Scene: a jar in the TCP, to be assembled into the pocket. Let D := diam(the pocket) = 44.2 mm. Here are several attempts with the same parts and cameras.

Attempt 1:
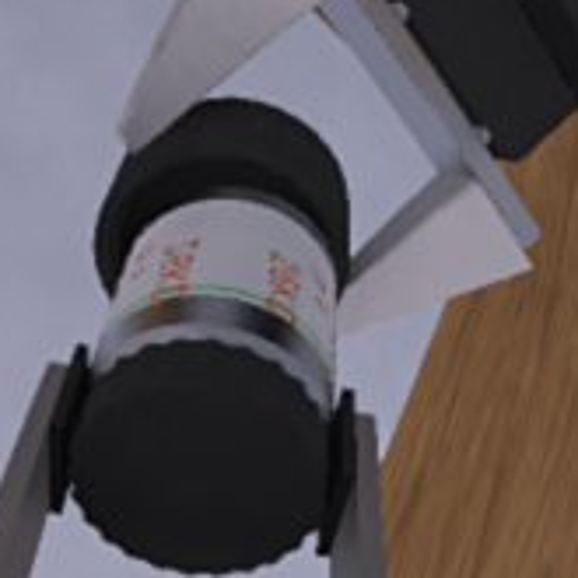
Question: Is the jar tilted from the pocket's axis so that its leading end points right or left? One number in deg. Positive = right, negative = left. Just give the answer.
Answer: +0.3

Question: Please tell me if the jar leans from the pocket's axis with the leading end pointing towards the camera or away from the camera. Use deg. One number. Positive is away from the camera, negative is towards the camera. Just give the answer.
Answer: +0.8

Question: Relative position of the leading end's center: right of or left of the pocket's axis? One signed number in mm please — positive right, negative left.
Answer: +3.1

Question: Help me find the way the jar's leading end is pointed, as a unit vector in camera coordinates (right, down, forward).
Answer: [0.02, -0.60, 0.80]

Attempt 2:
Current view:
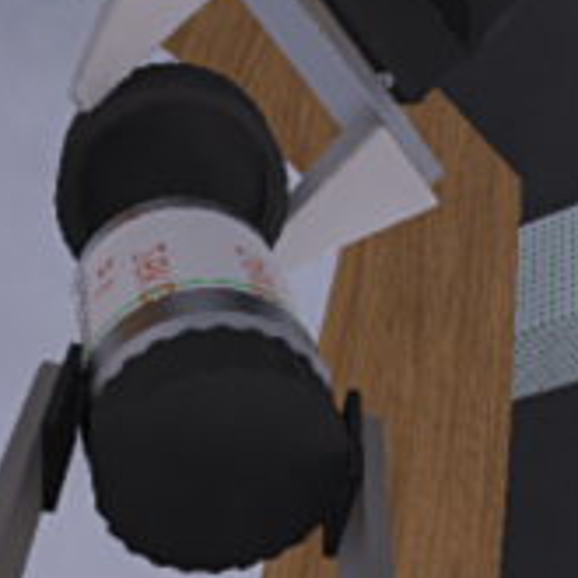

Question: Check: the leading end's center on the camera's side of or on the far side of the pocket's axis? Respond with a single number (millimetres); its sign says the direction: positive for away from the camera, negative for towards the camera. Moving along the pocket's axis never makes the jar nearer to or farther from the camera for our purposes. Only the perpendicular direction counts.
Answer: +7.5

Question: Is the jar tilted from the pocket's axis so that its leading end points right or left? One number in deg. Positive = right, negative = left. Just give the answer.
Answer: -3.3

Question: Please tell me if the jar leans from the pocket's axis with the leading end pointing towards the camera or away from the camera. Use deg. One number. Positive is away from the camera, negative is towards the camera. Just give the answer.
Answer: -0.9

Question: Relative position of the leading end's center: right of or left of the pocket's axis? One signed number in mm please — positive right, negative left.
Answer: -2.3

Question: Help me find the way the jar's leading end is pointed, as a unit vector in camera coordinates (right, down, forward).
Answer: [-0.25, -0.53, 0.81]

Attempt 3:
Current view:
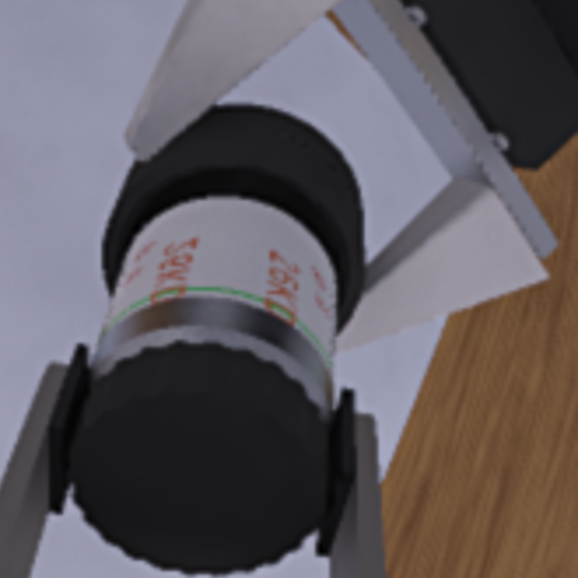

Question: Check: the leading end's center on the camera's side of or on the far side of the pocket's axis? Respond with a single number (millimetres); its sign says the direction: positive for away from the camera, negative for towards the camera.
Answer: 0.0

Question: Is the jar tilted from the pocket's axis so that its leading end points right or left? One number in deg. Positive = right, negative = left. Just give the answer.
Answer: 0.0

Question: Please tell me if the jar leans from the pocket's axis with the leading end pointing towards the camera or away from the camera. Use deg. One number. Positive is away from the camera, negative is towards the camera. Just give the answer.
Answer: 0.0

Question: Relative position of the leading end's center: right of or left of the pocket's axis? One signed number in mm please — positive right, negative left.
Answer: 0.0

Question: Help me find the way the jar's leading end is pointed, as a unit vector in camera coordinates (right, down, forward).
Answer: [0.02, -0.62, 0.79]

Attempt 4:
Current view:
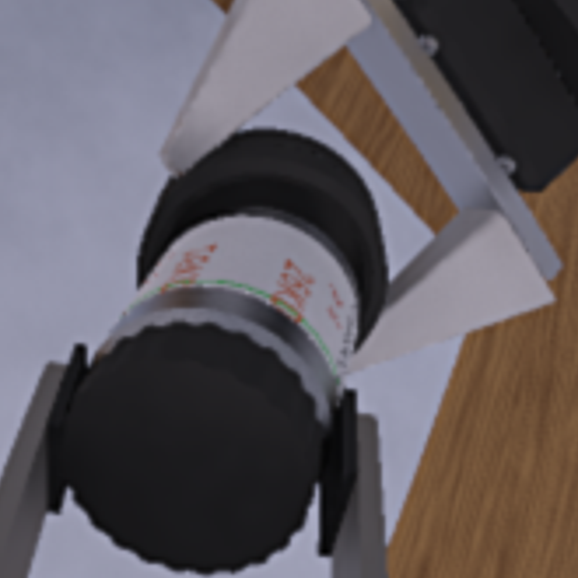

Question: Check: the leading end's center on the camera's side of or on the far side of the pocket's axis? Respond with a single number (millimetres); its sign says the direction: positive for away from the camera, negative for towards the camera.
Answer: +0.6

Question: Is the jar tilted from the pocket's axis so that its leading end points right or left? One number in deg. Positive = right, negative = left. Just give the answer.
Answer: +8.2

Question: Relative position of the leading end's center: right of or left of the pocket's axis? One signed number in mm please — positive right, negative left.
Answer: -0.2

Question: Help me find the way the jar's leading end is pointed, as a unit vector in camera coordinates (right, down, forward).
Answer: [0.13, -0.48, 0.87]

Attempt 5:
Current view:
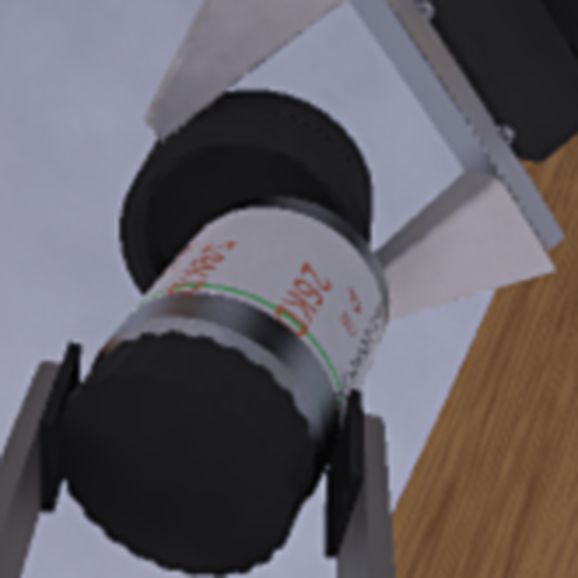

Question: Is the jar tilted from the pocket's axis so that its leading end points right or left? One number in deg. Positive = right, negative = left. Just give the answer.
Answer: +11.2

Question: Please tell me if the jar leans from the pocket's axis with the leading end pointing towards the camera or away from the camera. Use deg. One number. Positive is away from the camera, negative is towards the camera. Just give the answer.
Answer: 0.0

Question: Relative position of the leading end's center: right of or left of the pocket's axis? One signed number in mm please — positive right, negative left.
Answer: +11.9

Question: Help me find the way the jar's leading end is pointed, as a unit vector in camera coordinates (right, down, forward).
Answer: [0.27, -0.54, 0.80]

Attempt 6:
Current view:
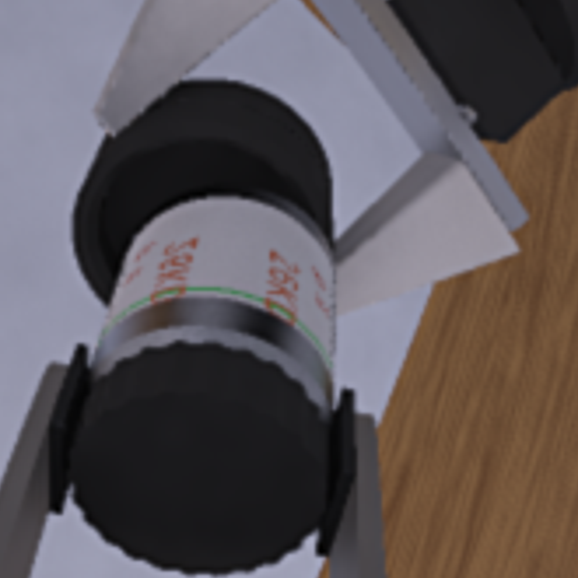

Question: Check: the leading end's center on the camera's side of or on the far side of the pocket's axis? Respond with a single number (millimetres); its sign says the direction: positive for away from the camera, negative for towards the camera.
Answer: +3.1

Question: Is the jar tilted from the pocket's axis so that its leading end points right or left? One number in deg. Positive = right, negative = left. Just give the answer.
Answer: +0.9

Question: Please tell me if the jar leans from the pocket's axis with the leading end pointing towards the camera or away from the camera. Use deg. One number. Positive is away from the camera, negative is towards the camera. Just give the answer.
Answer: +0.1

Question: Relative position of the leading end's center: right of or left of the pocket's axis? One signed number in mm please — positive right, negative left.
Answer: +7.2

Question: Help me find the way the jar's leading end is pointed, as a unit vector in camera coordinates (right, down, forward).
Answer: [0.02, -0.62, 0.79]

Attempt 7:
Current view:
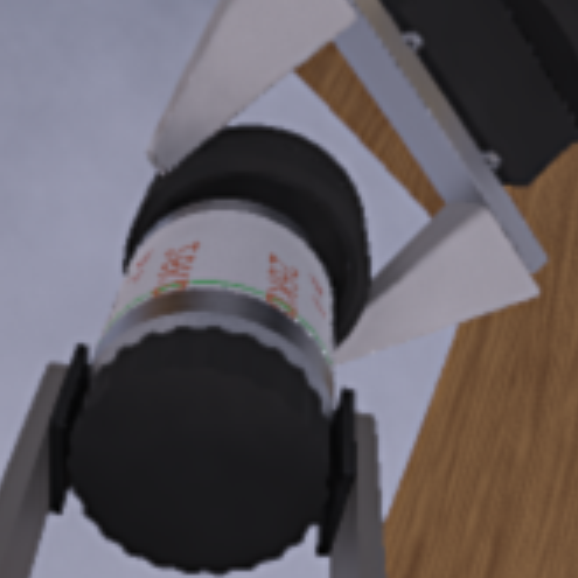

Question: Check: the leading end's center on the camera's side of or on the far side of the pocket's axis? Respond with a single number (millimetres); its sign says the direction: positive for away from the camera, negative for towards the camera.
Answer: -1.3

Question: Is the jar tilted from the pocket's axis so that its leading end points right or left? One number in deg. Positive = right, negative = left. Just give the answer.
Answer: +0.3

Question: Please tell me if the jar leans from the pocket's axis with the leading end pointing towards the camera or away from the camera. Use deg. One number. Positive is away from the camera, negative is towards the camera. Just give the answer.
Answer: -0.2

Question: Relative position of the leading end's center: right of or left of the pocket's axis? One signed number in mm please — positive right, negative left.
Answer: -3.0

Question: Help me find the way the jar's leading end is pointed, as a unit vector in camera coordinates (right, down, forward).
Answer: [0.00, -0.52, 0.85]

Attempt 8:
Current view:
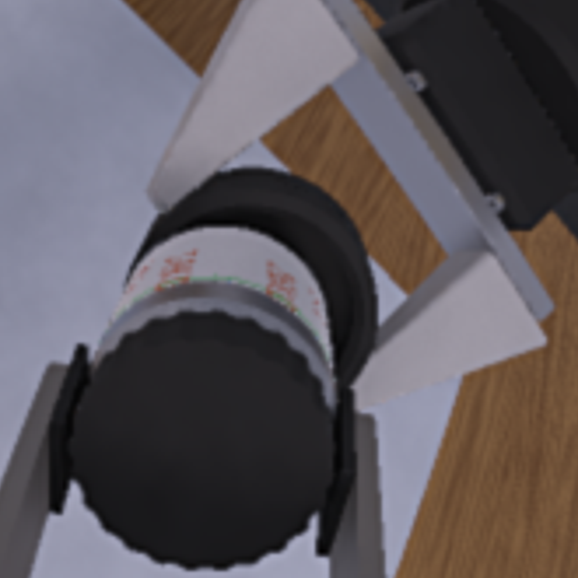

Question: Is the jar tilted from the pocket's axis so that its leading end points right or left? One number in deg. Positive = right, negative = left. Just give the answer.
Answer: 0.0

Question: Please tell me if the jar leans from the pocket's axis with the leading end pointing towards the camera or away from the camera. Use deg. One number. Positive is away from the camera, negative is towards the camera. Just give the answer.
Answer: 0.0

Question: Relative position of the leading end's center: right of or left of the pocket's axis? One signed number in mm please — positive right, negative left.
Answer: -5.3

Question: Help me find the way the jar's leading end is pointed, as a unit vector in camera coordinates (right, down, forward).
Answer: [-0.03, -0.40, 0.92]
